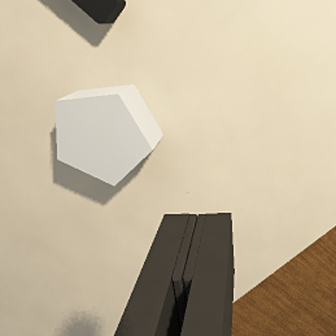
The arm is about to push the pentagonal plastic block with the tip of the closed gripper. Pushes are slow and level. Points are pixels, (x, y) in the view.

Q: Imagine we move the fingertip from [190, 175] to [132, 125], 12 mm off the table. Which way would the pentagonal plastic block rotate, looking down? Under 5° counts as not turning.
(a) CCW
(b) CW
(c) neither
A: a
